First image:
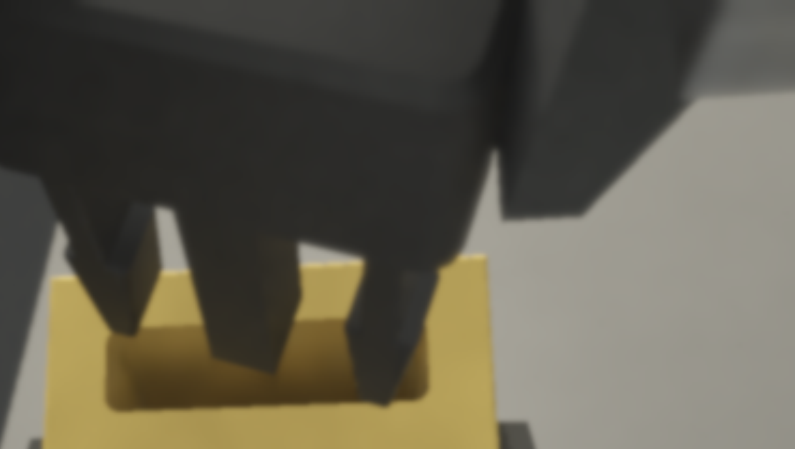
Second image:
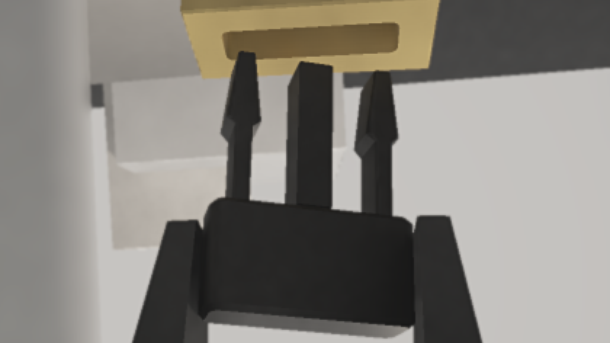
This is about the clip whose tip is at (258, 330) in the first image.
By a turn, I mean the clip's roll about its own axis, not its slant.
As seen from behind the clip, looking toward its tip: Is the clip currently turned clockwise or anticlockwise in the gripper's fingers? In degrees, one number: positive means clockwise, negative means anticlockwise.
19
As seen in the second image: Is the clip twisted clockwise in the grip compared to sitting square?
yes
